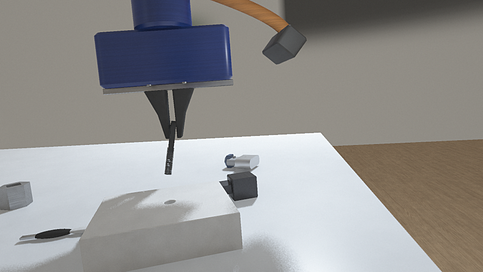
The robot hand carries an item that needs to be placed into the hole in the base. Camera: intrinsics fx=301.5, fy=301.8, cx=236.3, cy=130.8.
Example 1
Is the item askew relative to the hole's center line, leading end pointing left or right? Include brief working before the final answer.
Leading end at (167, 174)
50 mm back along its center line: (173, 126)
If it were straight, that would be at (162, 126)
The difference has a component of 10.2 px right
At about 1.0 px/mm, that's 10.2 / 1.0 = 10.2 mm
Its top leans asin(10.2 / 50) = 12° that way, so its leading end points left
=> Left
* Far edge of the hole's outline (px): (169, 200)
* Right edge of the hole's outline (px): (175, 201)
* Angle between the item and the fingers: 12 degrees
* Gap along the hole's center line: 2.6 mm
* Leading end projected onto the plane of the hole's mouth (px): (168, 176)
